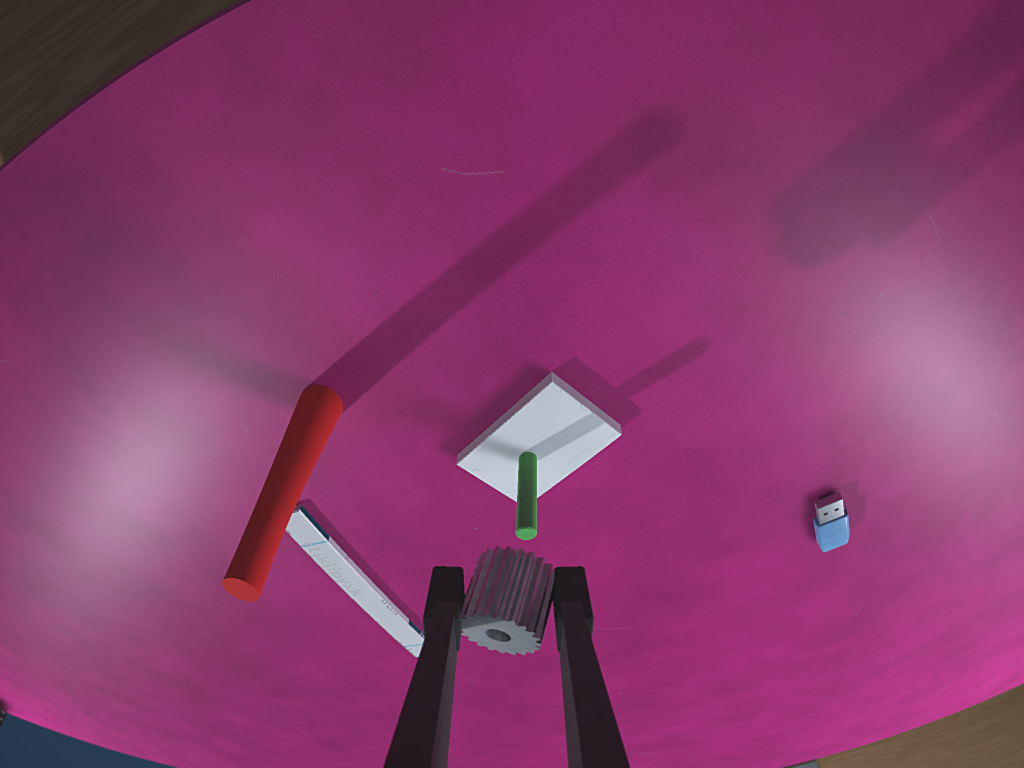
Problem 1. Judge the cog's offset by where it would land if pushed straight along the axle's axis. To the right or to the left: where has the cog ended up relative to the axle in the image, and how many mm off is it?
To the left, 2.1 mm
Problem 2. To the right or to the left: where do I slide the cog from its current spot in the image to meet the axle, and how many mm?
To the right, 2.1 mm
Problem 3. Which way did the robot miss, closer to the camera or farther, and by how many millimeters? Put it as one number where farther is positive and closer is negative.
-13.6 mm
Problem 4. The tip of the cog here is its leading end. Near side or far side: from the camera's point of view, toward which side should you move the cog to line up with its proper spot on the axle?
Far side
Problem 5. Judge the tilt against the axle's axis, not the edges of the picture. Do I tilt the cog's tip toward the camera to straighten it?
No.
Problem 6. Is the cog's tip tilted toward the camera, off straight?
Yes.
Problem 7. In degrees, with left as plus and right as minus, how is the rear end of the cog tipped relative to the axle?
+12°
